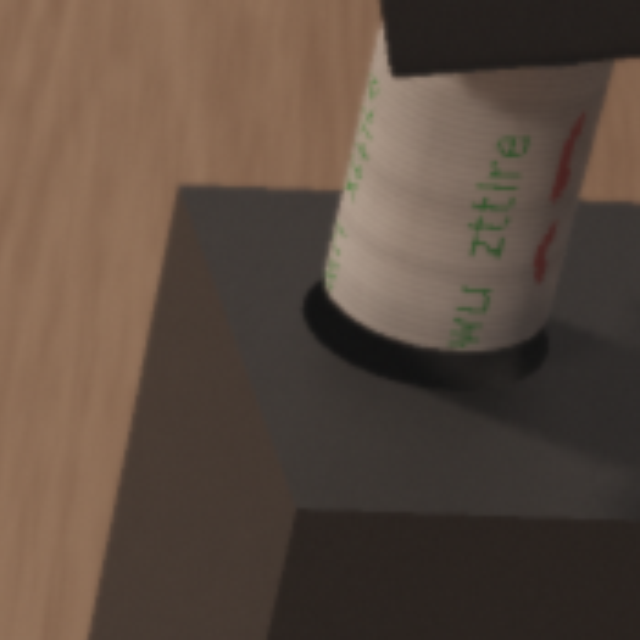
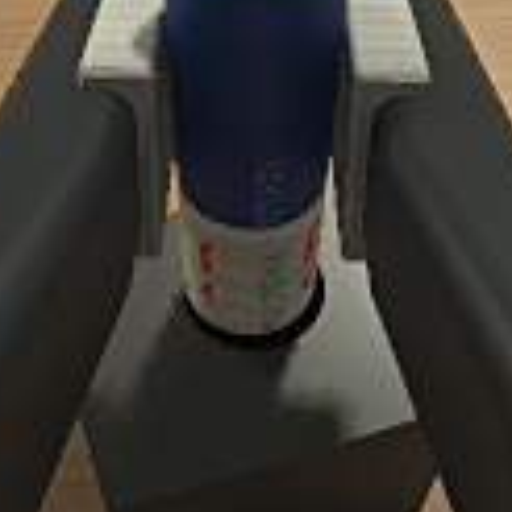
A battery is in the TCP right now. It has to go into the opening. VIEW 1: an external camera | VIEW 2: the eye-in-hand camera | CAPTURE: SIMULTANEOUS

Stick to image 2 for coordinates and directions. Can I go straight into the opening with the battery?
Yes. It's lined up and straight, so guide it straight in.
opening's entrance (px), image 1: (425, 325)
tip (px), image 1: (435, 298)
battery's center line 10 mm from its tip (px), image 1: (468, 159)
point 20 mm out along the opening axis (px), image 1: (493, 46)
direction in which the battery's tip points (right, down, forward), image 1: [-0.07, 0.79, 0.61]
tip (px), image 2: (249, 279)
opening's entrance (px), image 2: (253, 289)
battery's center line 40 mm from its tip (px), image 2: (255, 17)
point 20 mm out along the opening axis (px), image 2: (256, 182)
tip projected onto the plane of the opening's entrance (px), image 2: (249, 290)
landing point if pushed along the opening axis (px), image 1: (427, 330)
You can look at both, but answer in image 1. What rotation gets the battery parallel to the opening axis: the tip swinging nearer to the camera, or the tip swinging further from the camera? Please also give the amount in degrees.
0°
